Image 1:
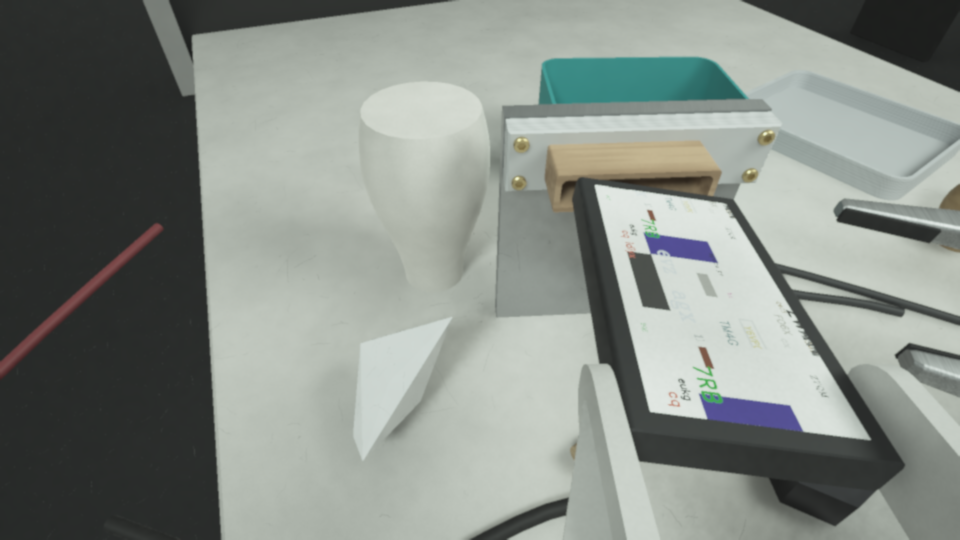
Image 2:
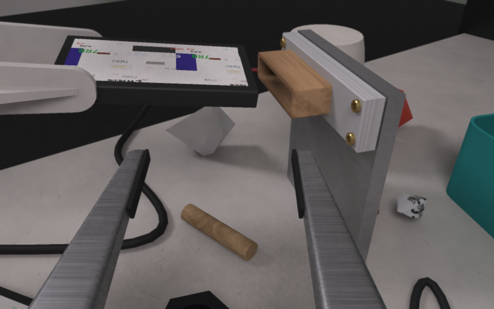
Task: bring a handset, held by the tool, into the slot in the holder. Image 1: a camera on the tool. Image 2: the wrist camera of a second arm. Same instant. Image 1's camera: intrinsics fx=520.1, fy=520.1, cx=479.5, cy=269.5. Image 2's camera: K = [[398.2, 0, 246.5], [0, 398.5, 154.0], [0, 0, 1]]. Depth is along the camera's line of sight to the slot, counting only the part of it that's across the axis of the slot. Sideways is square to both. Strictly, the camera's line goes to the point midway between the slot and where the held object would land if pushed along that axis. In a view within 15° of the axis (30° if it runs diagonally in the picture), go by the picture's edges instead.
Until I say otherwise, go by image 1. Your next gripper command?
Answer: Tilt the handset's back end 2° to the right and 9° away from the viewer, pivoting on its tip. Twist it 7° anticlockwise, as seen from its back end. Shift the handset 4.1 mm to the left and 6.0 mm away from the viewer. Then slide it straight in.
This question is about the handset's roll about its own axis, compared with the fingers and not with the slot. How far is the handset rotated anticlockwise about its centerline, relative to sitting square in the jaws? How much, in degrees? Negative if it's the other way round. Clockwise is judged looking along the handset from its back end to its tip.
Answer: -8
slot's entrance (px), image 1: [635, 191]
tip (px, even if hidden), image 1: [652, 200]
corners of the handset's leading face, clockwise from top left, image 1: [578, 176], [734, 199], [722, 222], [572, 201]
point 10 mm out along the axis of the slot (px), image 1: [642, 207]
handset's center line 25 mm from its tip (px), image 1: [668, 239]
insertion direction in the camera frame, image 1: [-0.06, -0.70, 0.72]
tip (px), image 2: [249, 74]
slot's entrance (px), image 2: [273, 82]
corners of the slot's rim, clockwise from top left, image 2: [259, 56], [292, 92], [290, 113], [258, 74]
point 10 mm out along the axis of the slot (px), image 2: [258, 84]
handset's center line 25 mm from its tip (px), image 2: [207, 72]
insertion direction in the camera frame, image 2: [0.96, -0.15, 0.23]
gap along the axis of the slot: 15.5 mm
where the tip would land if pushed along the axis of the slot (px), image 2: [274, 71]
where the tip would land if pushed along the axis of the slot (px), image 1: [640, 176]
